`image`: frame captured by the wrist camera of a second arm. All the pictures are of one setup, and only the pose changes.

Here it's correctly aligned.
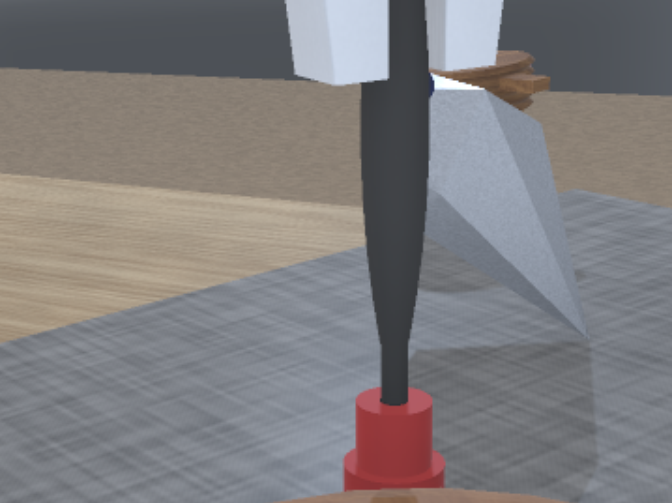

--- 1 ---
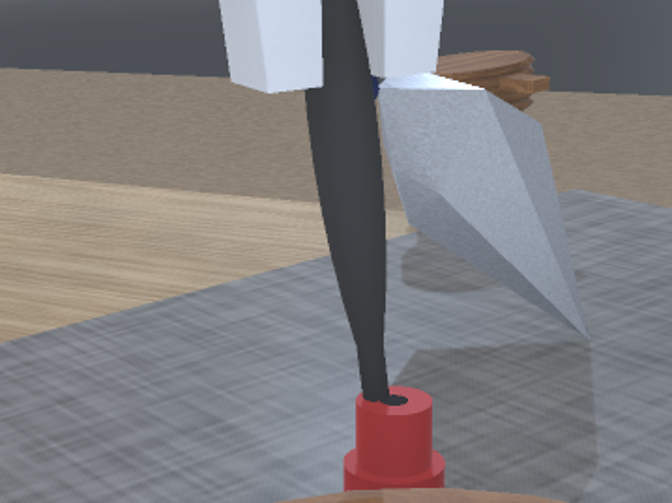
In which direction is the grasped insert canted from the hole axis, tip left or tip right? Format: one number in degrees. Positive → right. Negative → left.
6
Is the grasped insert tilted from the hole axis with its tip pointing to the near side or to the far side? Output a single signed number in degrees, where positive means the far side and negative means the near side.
4
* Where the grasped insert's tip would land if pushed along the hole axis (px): (376, 398)

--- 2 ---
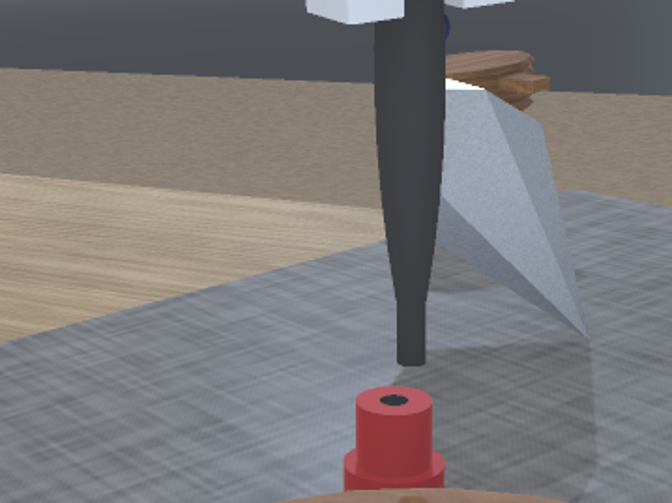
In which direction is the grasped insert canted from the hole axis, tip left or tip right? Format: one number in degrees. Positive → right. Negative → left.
1
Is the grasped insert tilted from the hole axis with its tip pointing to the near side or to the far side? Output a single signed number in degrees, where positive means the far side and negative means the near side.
-7
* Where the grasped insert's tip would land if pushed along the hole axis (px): (411, 424)

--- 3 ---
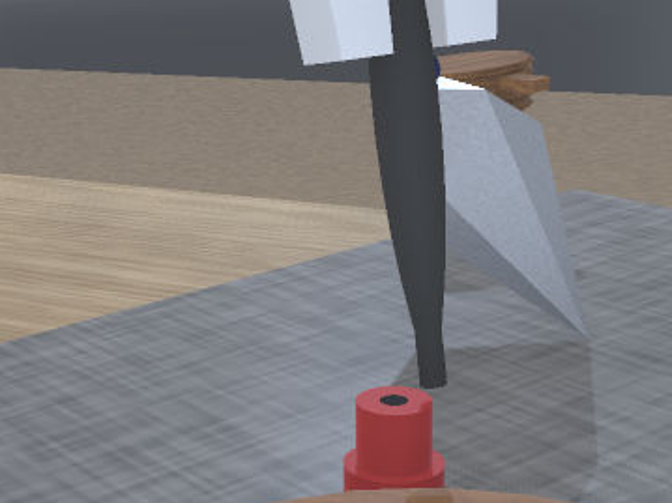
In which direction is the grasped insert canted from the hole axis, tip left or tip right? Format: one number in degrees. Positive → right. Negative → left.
6
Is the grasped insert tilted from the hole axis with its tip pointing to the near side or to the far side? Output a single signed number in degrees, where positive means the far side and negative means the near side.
-8
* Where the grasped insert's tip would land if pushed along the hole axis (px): (433, 398)

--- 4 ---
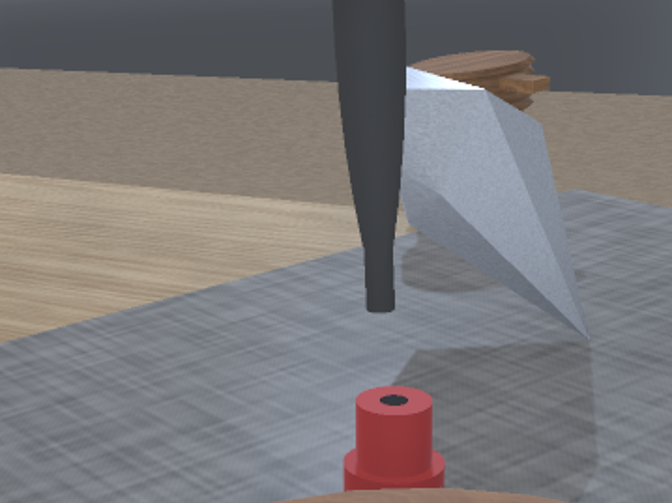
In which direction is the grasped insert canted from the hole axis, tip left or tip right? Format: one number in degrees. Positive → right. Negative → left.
2
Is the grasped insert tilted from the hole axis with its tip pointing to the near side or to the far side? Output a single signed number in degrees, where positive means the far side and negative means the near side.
-4
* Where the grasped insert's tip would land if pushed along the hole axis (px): (380, 419)

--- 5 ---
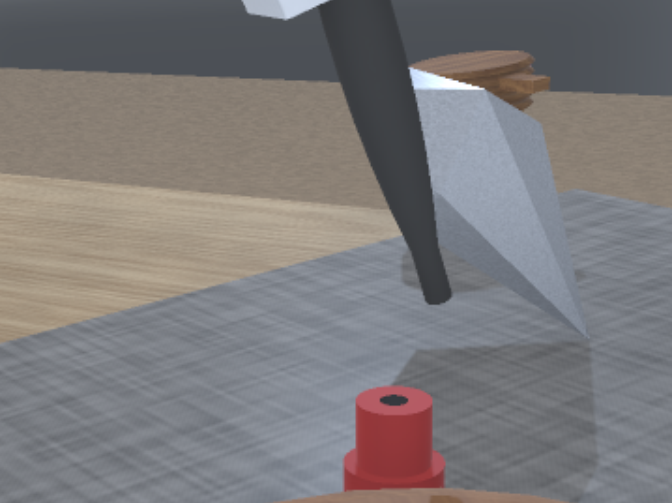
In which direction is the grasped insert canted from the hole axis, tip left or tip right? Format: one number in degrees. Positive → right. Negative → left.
15
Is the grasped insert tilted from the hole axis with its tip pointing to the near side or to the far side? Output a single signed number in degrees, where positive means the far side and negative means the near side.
9
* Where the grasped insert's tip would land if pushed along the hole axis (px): (437, 393)

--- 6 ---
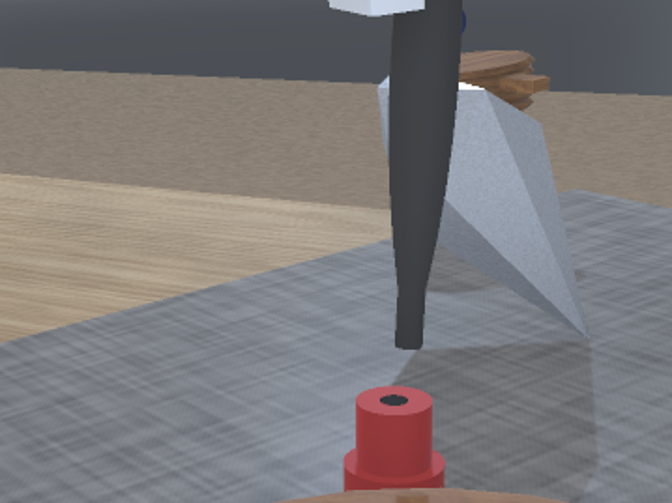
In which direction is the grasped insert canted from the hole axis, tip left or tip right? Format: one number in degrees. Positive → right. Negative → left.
-3
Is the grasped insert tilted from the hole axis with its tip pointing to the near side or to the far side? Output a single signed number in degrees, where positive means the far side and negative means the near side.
-7
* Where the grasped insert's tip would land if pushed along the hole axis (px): (408, 405)

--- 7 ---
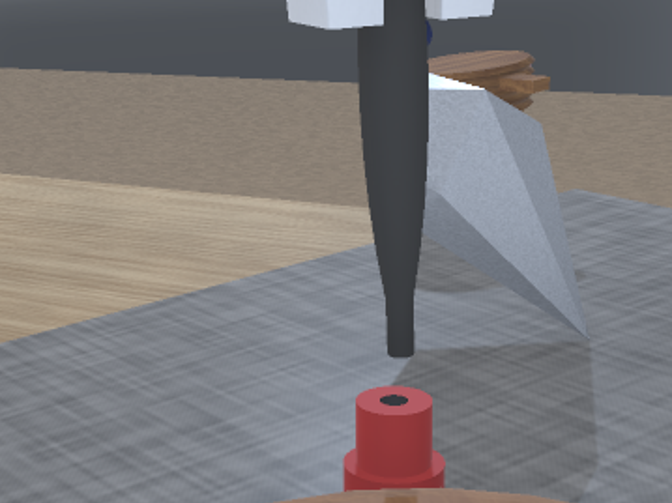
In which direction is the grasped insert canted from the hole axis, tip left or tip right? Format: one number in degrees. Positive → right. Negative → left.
2
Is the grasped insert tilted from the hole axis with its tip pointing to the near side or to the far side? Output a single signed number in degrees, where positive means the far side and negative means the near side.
1
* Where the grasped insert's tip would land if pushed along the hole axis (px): (400, 398)
